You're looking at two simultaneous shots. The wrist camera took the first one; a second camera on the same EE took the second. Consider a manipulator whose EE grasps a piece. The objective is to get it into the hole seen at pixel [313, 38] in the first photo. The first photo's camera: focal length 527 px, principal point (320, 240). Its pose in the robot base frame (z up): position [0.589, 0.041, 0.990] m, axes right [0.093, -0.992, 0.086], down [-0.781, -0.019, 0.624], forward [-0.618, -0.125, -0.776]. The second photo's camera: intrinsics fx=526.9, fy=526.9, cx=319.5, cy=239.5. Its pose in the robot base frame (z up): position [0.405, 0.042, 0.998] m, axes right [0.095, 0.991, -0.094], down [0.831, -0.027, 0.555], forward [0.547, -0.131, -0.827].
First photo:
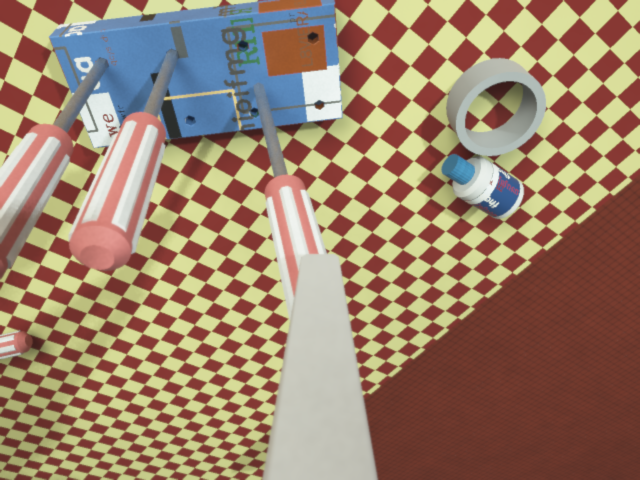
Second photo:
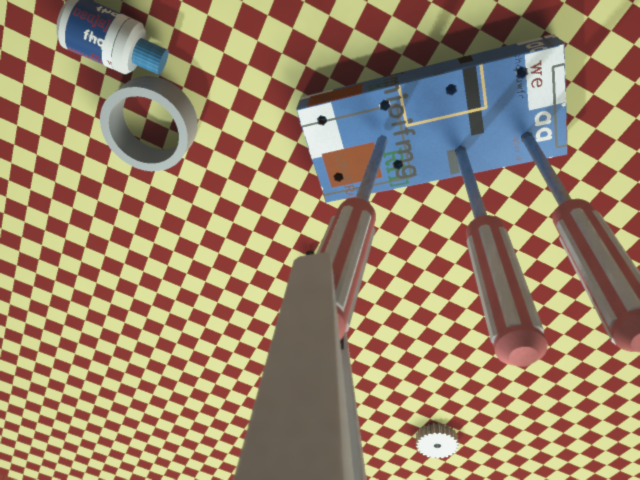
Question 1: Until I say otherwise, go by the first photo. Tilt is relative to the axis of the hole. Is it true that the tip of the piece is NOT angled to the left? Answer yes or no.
no
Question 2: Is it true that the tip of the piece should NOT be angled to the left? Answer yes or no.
yes
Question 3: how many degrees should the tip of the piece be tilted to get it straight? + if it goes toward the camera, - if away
-4°
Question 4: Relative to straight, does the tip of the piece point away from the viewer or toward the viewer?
toward
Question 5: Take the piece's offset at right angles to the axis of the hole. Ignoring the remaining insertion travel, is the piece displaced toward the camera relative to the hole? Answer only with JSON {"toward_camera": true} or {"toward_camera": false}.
{"toward_camera": false}
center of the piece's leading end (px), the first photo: (258, 87)
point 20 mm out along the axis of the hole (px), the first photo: (317, 55)
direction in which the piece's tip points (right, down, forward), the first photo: [-0.20, -0.67, 0.72]
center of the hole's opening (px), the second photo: (338, 177)
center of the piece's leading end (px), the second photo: (382, 139)
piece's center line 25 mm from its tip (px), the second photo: (375, 160)
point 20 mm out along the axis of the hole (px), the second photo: (335, 197)
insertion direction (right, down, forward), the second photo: [0.09, -0.55, 0.83]
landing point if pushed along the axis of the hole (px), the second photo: (382, 135)
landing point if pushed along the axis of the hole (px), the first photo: (258, 82)
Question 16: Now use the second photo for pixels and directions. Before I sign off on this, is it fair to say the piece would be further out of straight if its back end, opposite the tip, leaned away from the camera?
No
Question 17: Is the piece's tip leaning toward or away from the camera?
It's leaning away from the camera.
